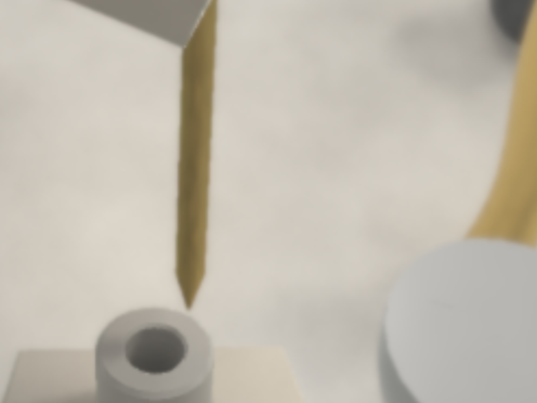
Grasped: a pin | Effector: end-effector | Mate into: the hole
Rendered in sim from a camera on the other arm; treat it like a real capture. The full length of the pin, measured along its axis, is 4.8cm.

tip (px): x=188, y=309
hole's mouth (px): x=154, y=347
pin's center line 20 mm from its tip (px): x=197, y=82
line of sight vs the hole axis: 41 degrees
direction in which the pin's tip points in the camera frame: [-0.01, 0.87, 0.49]
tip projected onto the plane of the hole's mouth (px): x=187, y=333
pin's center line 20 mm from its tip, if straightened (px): x=196, y=104

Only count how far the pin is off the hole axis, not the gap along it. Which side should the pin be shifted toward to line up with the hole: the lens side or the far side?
the lens side

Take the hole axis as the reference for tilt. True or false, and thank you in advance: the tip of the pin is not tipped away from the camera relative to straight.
True
